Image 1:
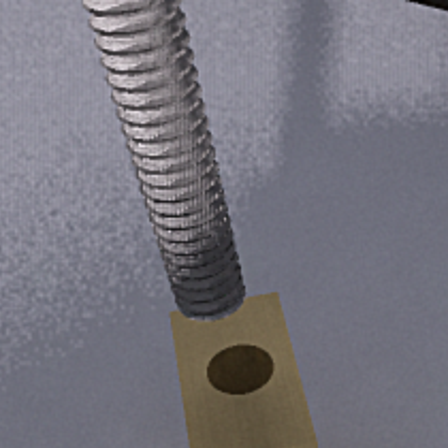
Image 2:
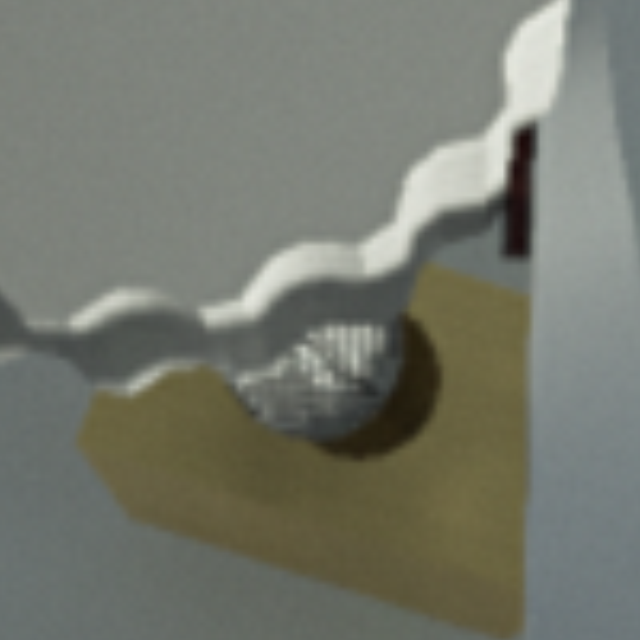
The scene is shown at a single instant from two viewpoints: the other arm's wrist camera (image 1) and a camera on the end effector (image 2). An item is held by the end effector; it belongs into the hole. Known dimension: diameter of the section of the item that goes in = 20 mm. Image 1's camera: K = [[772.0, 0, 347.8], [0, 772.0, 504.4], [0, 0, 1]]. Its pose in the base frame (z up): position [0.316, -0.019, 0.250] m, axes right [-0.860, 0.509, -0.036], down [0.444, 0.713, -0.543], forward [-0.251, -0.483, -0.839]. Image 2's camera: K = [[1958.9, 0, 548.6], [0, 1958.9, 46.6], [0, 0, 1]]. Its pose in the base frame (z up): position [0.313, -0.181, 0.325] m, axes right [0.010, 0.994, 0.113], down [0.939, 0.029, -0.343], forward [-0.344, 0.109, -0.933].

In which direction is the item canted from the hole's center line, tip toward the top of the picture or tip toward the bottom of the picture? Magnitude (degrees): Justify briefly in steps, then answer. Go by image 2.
Tip at [315, 355]
50 mm back along its center line: [271, 245]
If it were straight, that would be at [316, 246]
The difference has a component of 0.8 px toward the top of the picture
At about 10.86 px/mm, that's 0.8 / 10.86 = 0.1 mm
Its back end leans asin(0.1 / 50) = 0° that way
So: 0°
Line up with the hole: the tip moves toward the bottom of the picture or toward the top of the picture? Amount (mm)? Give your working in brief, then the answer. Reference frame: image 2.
Tip at [315, 355], hole at [360, 377]
Gap along the axis ≈ 23.8 mm
Pushed straight in, it lands at [315, 393]
Its miss has a component of 16.4 px toward the bottom of the picture
Scale that way ≈ 7.97 px/mm
Offset = 16.4 / 7.97 = 2.1 mm
So: 2.1 mm up
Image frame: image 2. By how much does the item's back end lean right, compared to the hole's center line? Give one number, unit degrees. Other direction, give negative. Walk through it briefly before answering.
Tip at [315, 355]
50 mm back along its center line: [271, 245]
If it were straight, that would be at [316, 246]
The difference has a component of 44.9 px left
At about 11.23 px/mm, that's 44.9 / 11.23 = 4.0 mm
Its back end leans asin(4.0 / 50) = 5° that way, so its tip points right
So: -5
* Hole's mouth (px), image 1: [240, 369]
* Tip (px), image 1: [212, 300]
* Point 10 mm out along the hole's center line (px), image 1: [235, 345]
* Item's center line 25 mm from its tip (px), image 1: [190, 219]
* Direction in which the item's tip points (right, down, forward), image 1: [0.07, 0.60, 0.80]
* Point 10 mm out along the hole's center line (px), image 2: [362, 362]
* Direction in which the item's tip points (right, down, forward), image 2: [-0.03, 0.35, 0.94]
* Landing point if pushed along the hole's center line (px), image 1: [226, 360]
